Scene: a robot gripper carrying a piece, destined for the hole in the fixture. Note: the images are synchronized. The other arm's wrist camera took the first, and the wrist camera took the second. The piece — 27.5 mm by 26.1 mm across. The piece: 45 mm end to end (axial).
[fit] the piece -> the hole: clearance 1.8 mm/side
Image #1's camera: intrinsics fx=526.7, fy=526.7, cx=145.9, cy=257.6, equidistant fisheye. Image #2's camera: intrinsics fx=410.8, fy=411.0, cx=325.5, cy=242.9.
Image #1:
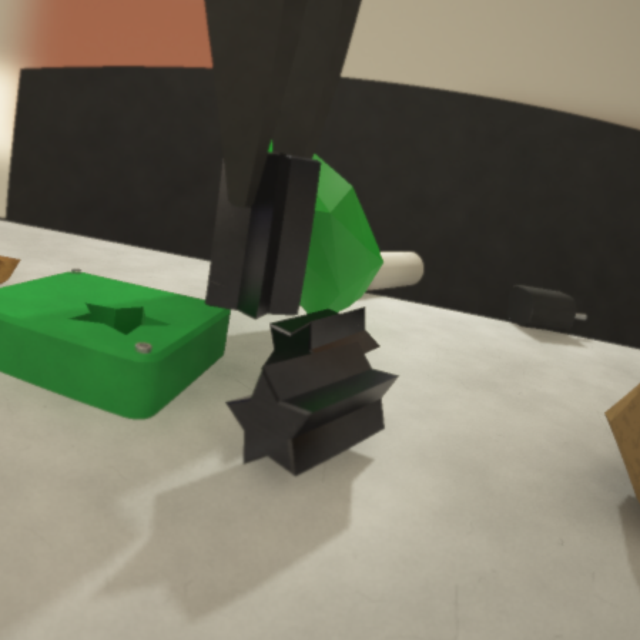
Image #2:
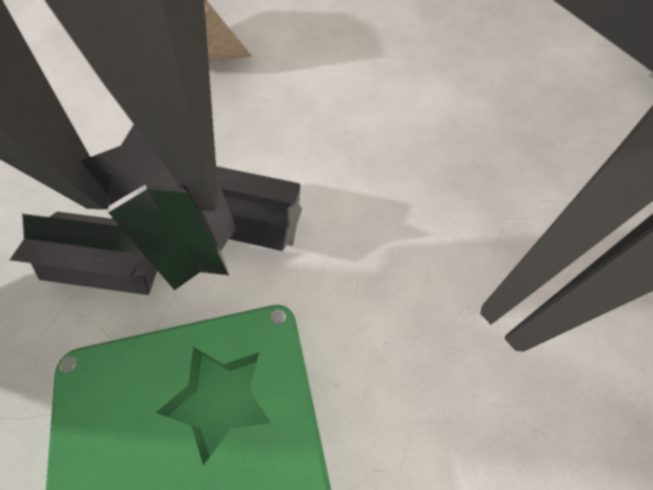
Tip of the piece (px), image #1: (249, 307)
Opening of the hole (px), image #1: (119, 317)
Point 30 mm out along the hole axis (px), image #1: (128, 227)
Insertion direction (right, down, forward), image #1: [-0.11, 0.98, 0.18]
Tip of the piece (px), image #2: (196, 251)
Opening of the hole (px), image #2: (216, 397)
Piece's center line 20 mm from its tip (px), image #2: (177, 218)
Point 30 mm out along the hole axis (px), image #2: (187, 378)
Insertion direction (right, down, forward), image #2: [0.00, 0.48, 0.88]
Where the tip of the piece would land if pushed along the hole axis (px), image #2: (207, 269)
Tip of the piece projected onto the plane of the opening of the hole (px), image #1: (242, 349)

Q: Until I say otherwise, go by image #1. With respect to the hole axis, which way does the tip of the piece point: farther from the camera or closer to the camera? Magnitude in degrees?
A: 0.0 deg

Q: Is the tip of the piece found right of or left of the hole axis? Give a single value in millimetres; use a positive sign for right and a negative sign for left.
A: 40.0

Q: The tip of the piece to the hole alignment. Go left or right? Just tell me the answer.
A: Left

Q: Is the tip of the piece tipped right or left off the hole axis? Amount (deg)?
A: 0.0 deg

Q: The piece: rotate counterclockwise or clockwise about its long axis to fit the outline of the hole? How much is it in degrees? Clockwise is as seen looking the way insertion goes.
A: 14.0 deg counterclockwise

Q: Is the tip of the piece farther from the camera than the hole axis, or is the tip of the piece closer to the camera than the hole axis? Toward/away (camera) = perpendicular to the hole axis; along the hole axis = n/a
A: Closer

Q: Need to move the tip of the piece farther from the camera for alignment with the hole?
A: Yes

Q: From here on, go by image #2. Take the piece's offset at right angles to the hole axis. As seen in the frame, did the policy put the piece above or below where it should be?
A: Above
